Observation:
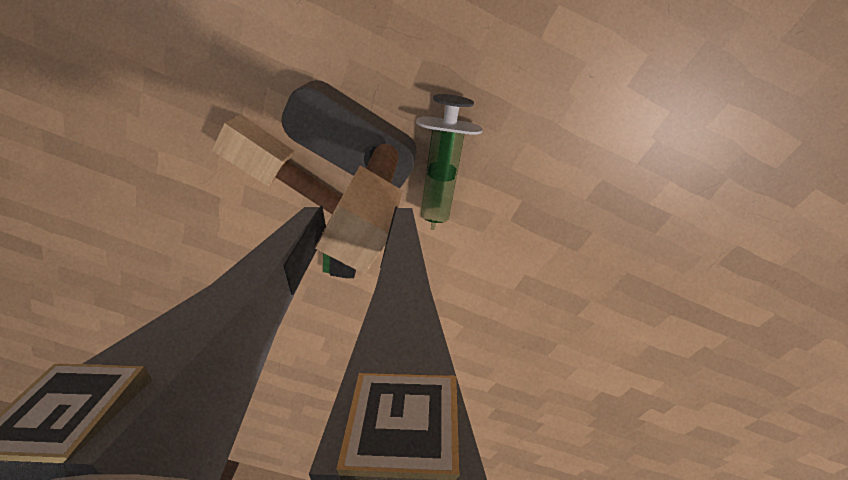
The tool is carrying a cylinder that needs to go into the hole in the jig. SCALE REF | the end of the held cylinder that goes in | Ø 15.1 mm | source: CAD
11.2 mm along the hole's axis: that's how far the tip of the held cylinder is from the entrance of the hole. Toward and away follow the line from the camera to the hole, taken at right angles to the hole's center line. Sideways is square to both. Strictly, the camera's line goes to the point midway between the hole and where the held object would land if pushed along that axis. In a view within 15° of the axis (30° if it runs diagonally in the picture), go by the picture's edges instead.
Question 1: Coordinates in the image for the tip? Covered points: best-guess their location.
(386, 155)
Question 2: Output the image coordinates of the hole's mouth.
(377, 161)
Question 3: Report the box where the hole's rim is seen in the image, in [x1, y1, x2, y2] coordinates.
[363, 147, 391, 174]
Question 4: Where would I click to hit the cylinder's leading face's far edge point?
(382, 165)
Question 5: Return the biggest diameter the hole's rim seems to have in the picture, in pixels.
29
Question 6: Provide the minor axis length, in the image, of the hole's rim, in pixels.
26
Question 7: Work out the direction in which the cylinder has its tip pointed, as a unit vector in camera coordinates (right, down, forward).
[0.05, -0.53, 0.85]
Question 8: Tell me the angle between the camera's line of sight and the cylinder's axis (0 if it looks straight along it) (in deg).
21
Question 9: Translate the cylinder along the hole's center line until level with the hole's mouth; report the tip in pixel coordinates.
(388, 149)
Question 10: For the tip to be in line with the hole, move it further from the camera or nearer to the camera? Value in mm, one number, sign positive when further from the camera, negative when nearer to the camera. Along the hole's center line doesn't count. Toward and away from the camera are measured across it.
10.0
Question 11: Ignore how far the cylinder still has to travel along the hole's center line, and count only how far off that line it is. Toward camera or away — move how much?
10.0 mm away from the camera.
